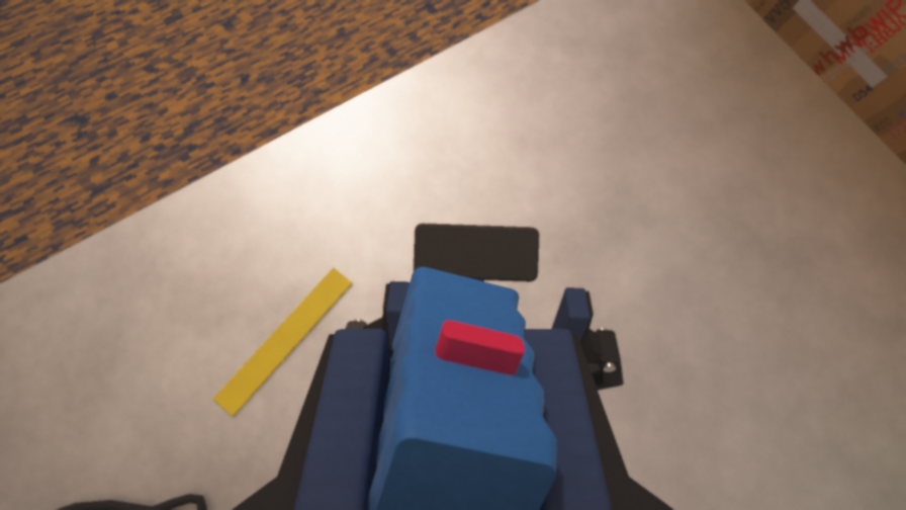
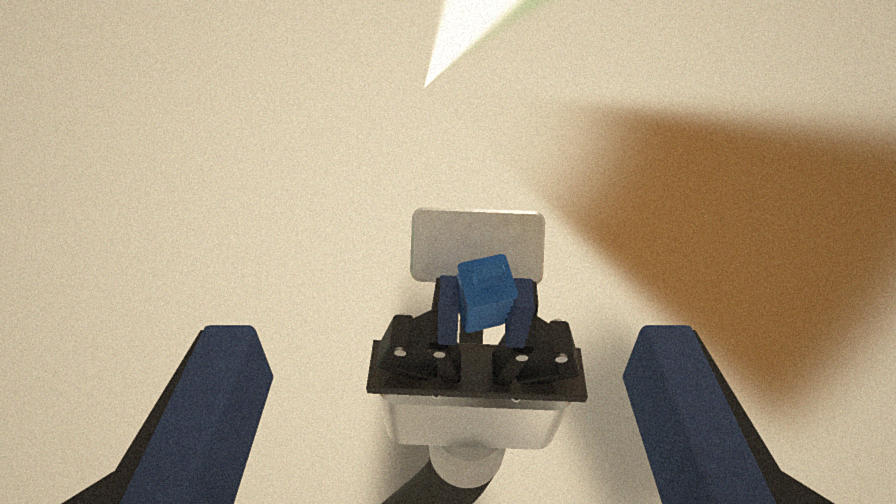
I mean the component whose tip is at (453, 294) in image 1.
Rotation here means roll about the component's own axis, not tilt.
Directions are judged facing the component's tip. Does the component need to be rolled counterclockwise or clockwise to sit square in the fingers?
clockwise
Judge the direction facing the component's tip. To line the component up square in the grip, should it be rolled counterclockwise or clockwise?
clockwise
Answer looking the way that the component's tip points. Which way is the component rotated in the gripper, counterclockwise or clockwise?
clockwise
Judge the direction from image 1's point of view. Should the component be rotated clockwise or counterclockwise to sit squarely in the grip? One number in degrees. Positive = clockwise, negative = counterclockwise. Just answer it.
-16
